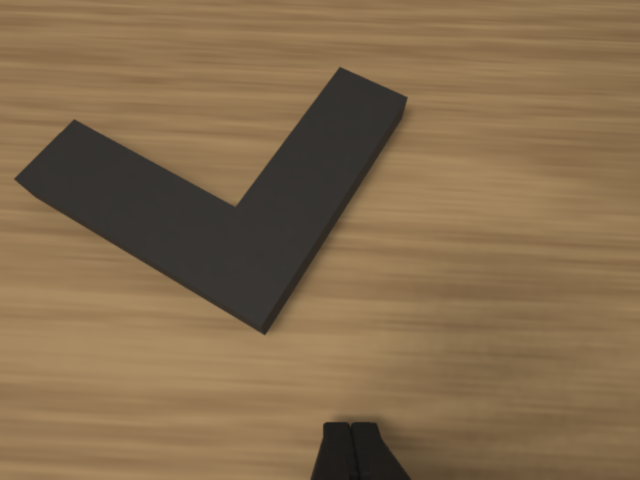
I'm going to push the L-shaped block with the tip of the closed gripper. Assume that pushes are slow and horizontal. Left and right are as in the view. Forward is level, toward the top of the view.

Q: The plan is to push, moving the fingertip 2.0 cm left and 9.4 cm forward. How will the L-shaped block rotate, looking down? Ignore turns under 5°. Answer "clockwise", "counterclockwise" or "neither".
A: counterclockwise
